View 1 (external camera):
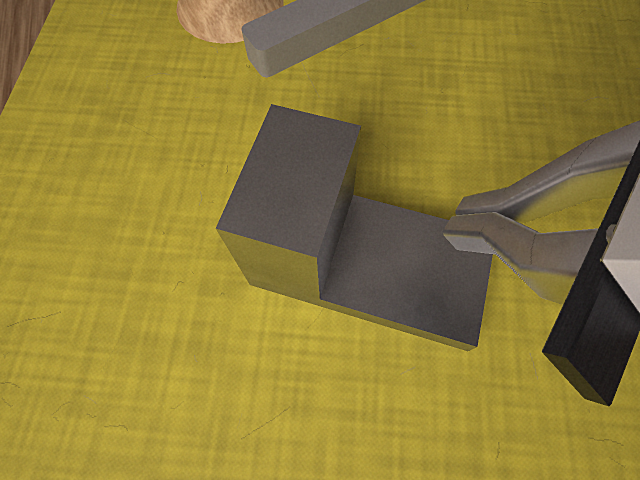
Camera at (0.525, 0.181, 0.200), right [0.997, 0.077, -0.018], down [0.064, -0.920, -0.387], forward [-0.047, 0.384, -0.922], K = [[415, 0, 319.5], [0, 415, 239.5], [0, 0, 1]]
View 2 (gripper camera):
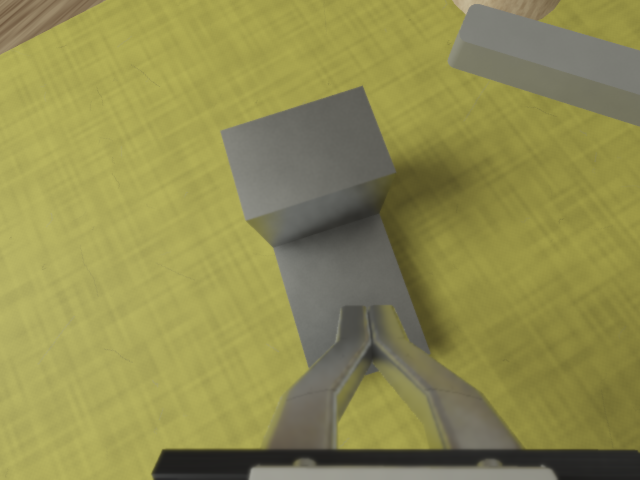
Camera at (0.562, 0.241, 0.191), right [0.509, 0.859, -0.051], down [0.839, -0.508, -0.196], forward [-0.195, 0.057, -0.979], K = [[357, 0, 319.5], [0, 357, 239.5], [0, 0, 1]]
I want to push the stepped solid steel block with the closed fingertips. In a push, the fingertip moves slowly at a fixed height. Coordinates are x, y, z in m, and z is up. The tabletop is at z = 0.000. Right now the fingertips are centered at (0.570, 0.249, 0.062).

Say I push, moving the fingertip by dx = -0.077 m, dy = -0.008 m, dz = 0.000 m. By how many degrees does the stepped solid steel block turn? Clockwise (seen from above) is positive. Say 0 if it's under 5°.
28
